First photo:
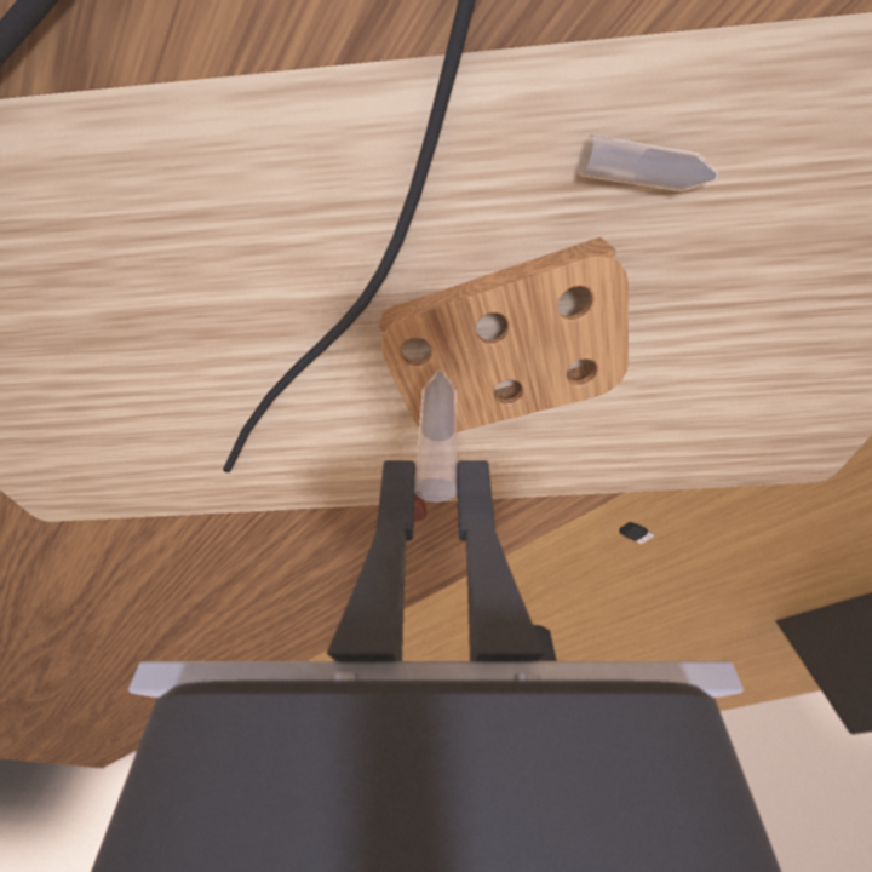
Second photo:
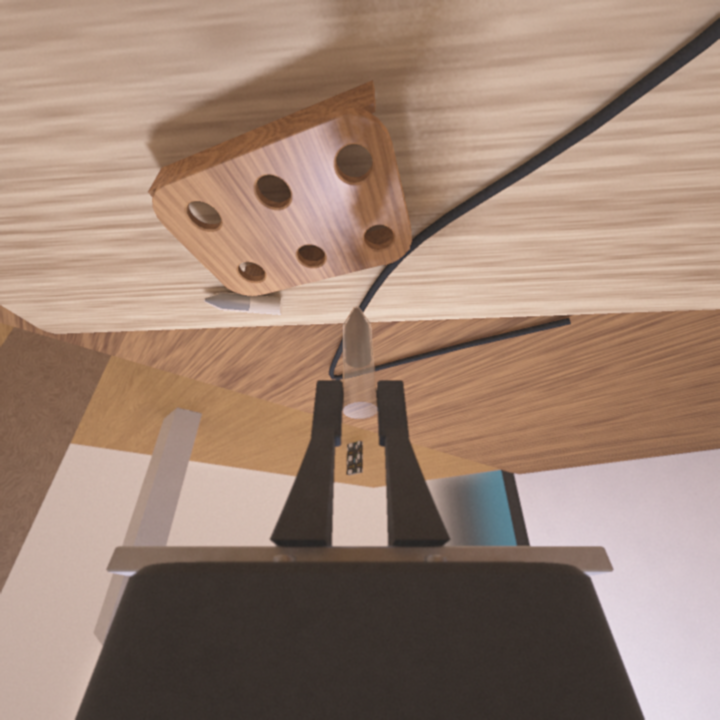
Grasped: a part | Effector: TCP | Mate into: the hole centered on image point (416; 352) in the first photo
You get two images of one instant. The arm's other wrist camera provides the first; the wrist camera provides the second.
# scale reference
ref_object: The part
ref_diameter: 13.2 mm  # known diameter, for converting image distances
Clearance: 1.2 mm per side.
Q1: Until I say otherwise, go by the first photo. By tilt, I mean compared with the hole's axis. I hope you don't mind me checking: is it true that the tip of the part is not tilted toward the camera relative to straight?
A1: No
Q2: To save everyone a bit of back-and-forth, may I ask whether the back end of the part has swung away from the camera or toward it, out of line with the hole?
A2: Away
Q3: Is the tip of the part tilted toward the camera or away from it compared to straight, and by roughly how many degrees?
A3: Toward the camera, 8°
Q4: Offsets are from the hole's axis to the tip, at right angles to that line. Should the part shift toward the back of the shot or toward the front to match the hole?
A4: Toward the back
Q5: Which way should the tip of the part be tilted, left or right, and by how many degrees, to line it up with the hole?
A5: Left, 2 degrees
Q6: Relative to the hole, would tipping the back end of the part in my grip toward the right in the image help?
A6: Yes
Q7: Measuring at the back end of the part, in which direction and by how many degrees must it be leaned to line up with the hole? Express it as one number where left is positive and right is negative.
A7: -2°
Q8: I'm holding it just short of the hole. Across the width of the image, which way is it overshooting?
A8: To the right.
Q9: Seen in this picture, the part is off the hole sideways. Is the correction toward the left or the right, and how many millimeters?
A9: Toward the left, 11.0 mm
